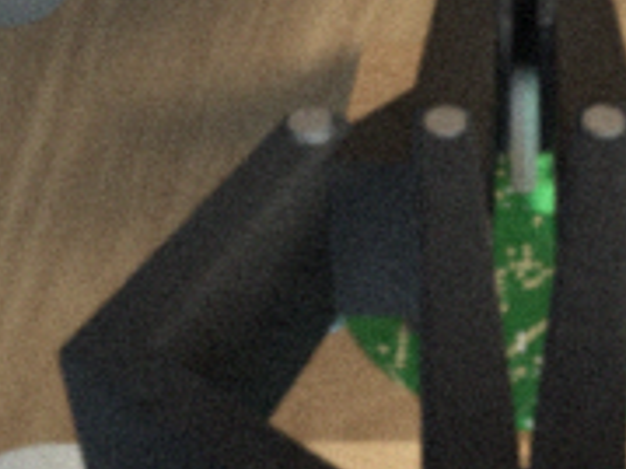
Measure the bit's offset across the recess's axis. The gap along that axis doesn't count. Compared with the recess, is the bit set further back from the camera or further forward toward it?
Further forward

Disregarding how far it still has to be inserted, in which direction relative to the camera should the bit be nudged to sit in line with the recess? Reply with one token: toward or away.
away

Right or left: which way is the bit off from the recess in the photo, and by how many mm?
Left, 4.0 mm

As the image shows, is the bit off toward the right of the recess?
No

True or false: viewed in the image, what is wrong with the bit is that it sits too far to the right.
False
